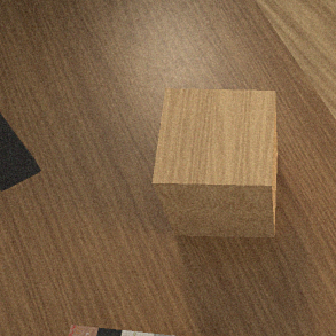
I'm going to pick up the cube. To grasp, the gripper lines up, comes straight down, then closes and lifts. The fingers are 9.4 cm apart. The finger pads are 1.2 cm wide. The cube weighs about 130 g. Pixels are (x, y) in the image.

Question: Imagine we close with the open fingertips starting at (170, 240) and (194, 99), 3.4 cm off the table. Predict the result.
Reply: It's held firmly, and lifts cleanly.
